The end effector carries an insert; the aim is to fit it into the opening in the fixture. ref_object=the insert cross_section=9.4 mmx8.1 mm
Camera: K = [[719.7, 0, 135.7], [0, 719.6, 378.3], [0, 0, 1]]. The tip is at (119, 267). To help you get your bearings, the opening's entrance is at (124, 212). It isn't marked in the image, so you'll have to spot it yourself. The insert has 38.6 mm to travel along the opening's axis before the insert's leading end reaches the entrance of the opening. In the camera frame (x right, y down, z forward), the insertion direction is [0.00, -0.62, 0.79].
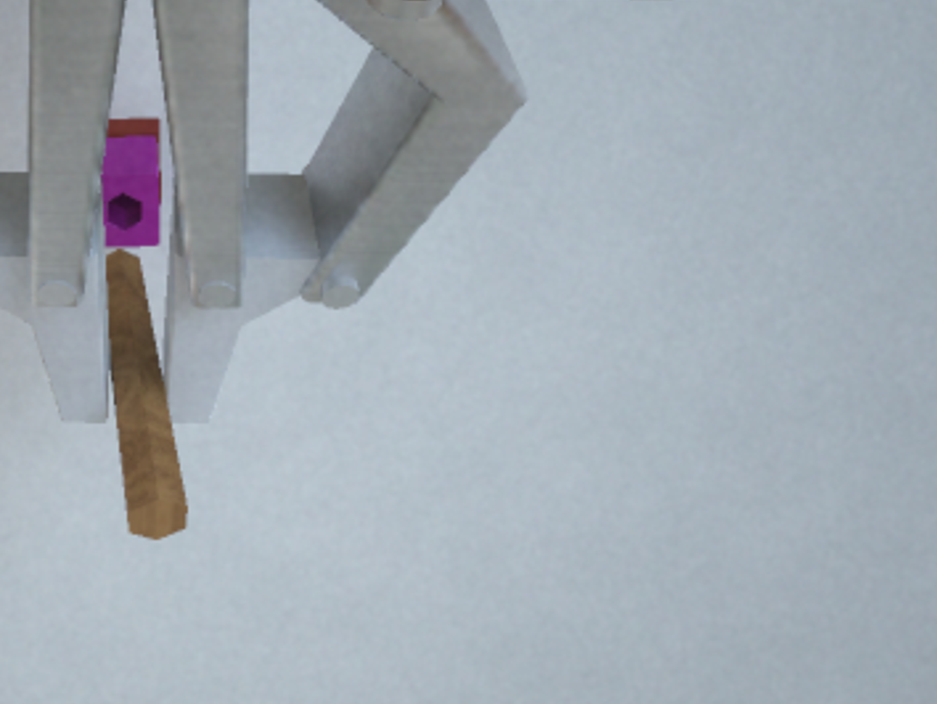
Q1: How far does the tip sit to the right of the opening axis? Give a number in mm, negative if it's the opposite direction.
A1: -0.6

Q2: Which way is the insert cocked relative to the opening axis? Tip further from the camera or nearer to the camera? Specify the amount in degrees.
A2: Nearer, 4°

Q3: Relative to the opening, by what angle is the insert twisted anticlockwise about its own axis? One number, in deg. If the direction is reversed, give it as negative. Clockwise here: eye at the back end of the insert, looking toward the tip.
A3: -3

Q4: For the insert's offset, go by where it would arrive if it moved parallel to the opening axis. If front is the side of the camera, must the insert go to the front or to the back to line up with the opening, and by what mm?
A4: To the back, 5.9 mm.

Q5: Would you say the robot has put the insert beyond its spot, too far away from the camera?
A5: No

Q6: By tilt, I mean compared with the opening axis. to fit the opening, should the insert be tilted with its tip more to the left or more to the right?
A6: right

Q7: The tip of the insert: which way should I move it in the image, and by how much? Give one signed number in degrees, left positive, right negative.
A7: -6°

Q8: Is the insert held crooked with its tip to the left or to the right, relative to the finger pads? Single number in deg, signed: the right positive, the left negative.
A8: -6

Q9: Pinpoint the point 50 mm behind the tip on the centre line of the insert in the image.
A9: (146, 447)

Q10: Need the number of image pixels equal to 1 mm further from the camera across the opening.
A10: 3.7

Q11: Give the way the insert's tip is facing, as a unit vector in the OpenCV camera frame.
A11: [-0.10, -0.66, 0.74]

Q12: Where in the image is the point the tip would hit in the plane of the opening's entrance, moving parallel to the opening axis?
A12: (122, 190)
